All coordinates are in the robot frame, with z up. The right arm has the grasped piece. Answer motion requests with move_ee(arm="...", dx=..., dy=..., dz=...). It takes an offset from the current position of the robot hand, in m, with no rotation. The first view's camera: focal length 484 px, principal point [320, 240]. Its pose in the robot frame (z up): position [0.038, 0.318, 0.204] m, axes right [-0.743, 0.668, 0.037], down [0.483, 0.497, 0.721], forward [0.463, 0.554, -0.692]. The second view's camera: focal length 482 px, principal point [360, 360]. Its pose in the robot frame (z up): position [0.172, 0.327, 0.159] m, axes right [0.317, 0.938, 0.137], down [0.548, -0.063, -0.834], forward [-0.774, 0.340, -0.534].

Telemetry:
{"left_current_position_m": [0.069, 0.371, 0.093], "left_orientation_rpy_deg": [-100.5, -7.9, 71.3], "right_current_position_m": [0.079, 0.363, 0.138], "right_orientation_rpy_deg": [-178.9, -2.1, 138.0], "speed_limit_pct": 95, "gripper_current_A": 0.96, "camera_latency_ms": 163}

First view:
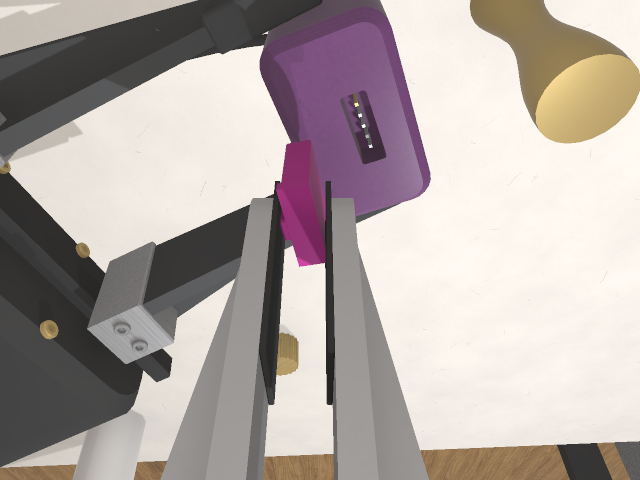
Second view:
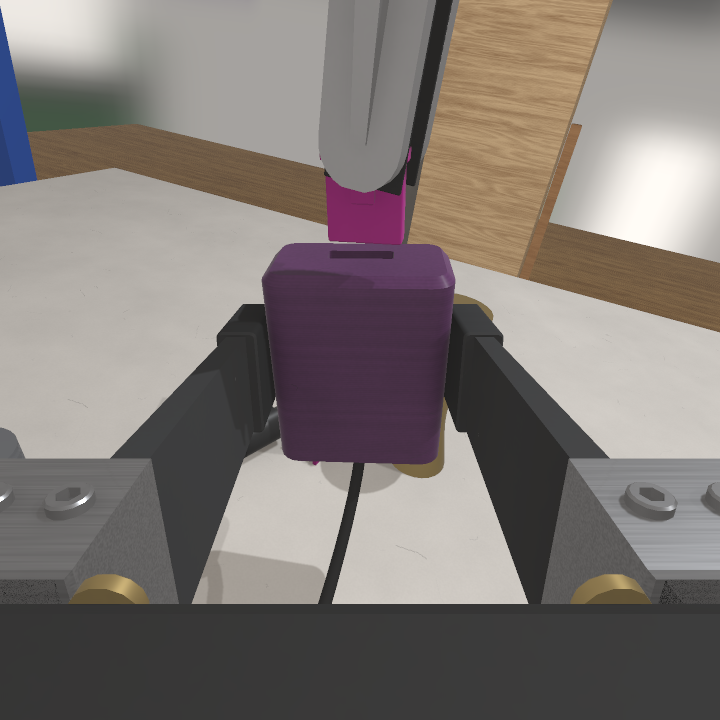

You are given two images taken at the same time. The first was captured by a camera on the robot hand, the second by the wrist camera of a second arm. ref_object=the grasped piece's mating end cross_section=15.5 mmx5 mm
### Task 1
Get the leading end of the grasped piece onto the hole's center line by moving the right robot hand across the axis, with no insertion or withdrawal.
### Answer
move_ee(arm="right", dx=-0.013, dy=0.003, dz=0.000)
